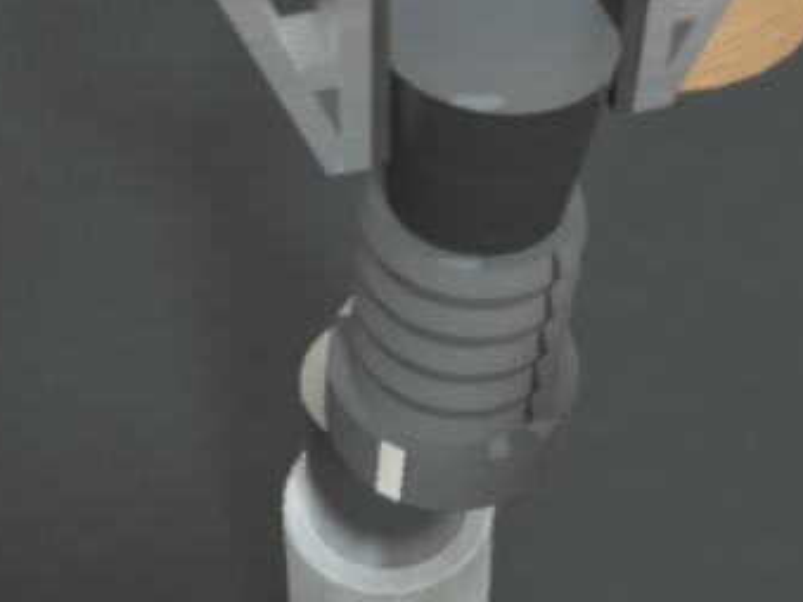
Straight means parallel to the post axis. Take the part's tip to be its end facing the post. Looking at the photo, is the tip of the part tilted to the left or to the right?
To the left.

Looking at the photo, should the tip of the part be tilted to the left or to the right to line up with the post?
To the right.

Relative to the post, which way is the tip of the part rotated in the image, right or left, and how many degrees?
Left, 4 degrees

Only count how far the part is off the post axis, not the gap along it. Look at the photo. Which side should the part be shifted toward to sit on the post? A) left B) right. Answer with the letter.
A

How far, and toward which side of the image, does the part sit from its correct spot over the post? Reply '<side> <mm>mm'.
right 8.0mm

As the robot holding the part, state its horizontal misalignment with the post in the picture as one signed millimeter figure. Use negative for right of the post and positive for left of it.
-8.0 mm

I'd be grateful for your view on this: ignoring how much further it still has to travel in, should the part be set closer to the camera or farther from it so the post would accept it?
farther
